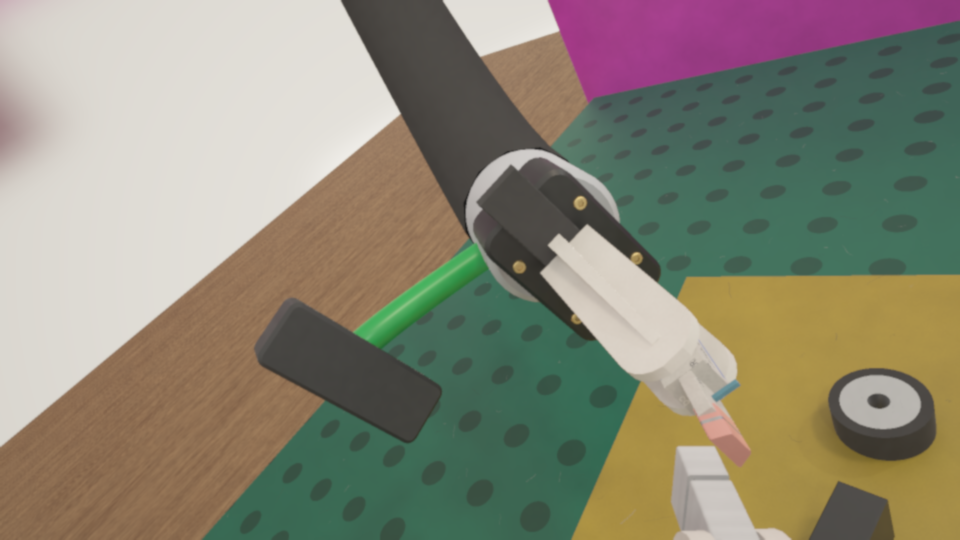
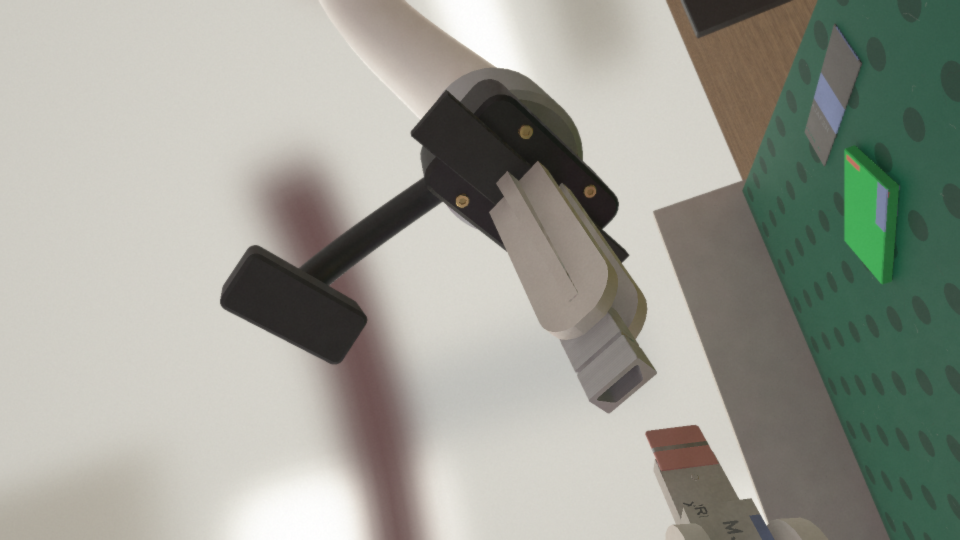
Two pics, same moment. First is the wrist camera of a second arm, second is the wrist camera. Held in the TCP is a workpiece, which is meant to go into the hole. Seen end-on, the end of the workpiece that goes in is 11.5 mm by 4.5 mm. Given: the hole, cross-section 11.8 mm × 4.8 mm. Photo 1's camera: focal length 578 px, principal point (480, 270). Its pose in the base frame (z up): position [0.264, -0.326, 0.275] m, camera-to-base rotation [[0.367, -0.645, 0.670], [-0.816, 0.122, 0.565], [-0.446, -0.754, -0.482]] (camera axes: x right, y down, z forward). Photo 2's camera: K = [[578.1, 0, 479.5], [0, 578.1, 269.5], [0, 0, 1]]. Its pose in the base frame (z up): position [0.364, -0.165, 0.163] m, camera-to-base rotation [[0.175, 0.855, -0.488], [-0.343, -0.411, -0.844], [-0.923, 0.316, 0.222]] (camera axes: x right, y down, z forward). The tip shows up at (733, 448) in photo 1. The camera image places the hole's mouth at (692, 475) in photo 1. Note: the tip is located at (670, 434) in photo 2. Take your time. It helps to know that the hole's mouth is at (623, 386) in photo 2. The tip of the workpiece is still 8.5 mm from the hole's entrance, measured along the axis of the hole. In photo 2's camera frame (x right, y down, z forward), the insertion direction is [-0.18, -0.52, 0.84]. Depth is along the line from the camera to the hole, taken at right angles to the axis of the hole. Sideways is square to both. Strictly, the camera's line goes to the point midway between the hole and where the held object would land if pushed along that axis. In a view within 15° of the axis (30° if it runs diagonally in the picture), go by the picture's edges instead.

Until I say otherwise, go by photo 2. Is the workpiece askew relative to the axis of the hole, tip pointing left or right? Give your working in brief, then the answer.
Tip at (670, 434)
20 mm back along its center line: (711, 519)
If it were straight, that would be at (720, 517)
The difference has a component of 9.1 px left
At about 5.57 px/mm, that's 9.1 / 5.57 = 1.6 mm
Its rear end leans asin(1.6 / 20) = 5° that way, so its tip points right
Final answer: right

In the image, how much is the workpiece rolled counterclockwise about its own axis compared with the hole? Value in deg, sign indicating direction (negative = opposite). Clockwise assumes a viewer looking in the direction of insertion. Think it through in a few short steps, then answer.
Across its tip, its midline runs from (645, 437) to (695, 431)
Matched to the hole, that would run from (650, 448) to (690, 420)
So it's rolled about 42° clockwise
Final answer: -42

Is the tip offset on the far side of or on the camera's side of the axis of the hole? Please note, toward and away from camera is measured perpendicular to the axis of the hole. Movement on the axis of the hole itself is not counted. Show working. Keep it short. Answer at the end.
Photo 2: tip at (670, 434), hole at (623, 386)
Photo 1: tip at (733, 448), hole at (692, 475)
Let g be the gap along the axis, d the offset away from photo 2's camera, and s the offset to the right in photo 2
s ≈ 3.4 mm
In photo 2 it looks 13.1 mm out along the axis: 0.76 g + 0.65 d - 0.01 s = 13.1
In photo 1 it looks 9.9 mm across the axis (right is positive): 1.0 d - 0.08 s = 9.9
Solving: g = 8.6 mm, d = 10.2 mm
Final answer: far side
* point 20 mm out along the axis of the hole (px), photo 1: (668, 415)
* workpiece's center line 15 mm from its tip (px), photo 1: (707, 403)
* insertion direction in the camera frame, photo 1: [-0.06, 0.37, -0.93]
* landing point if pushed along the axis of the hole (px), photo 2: (652, 406)
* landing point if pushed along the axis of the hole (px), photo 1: (748, 477)
